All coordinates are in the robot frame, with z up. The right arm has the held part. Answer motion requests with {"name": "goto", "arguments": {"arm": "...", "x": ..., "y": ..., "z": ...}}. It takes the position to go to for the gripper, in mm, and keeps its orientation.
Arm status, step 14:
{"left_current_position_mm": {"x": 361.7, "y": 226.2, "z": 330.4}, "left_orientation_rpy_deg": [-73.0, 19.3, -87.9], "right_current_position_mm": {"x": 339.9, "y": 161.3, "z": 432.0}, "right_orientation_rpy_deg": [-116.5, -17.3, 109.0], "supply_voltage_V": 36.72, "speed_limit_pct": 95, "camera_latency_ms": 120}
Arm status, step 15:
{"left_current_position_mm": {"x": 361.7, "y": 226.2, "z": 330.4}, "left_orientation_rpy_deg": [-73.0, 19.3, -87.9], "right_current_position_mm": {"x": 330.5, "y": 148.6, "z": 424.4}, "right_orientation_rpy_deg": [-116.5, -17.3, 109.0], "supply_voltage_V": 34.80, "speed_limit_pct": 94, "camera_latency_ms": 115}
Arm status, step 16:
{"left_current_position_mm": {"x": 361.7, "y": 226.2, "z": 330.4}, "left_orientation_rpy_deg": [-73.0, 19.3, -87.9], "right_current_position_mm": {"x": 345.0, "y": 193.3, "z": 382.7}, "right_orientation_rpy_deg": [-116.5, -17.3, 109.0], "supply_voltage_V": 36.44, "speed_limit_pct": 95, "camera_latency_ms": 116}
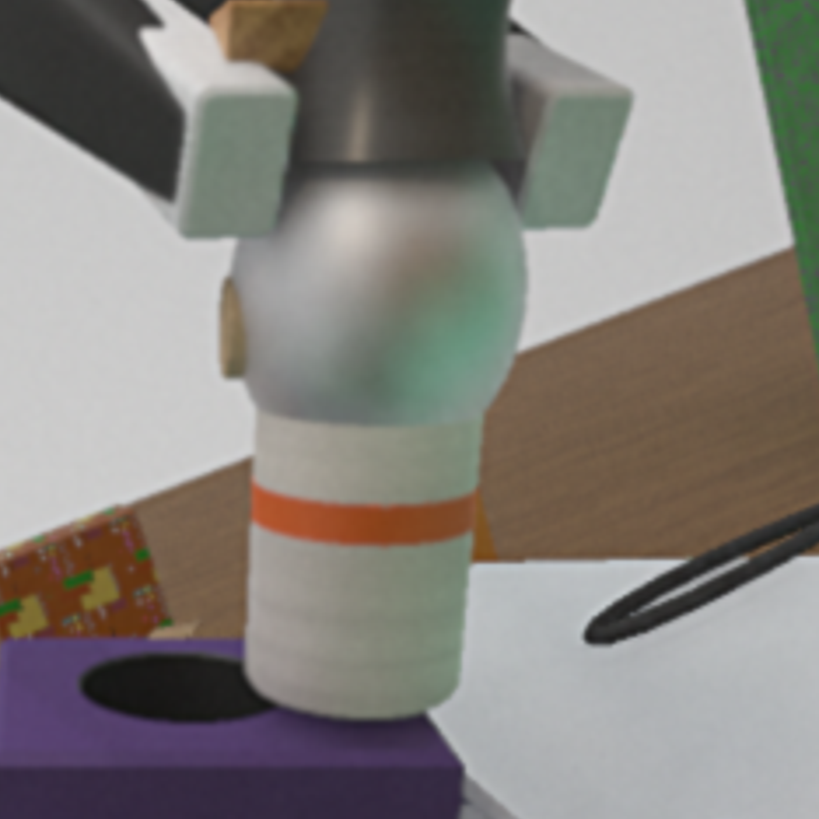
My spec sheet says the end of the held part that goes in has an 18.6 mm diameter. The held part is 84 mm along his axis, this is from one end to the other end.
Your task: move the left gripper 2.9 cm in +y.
{"name": "goto", "arguments": {"arm": "left", "x": 361.7, "y": 255.2, "z": 330.4}}
